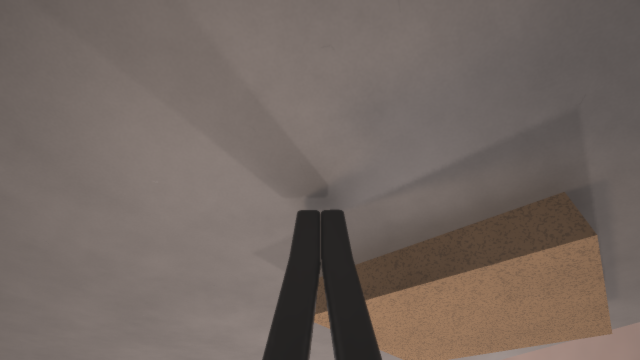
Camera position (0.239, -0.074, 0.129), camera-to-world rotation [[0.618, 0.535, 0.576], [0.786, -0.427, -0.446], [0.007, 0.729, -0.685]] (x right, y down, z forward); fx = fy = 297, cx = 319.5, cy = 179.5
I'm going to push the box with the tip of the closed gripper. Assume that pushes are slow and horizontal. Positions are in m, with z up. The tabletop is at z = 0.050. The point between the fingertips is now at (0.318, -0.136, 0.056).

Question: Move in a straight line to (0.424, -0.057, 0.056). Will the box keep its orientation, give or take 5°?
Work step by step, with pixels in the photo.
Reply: The push goes from (320, 217) to (573, 255).
In the photo, it goes mostly right.
The center of mass is at (463, 309). Projected to the push's height, it's at (461, 301).
The push's line passes above the center of mass.
Pushing right, above the center of mass, turns it clockwise.
Answer: No

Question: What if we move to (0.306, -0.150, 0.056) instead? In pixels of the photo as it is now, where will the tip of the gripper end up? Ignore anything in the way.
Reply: (275, 215)

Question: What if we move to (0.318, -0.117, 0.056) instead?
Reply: (359, 198)
